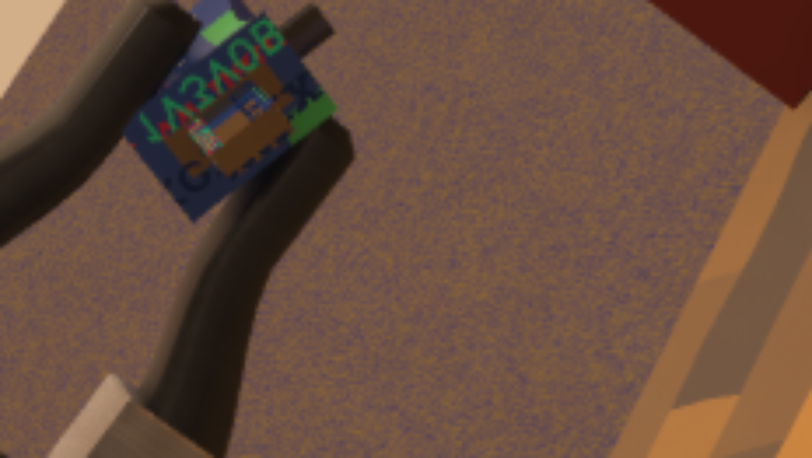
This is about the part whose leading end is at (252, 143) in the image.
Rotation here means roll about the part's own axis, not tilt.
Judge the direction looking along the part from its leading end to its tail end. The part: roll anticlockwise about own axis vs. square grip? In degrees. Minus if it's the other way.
-16
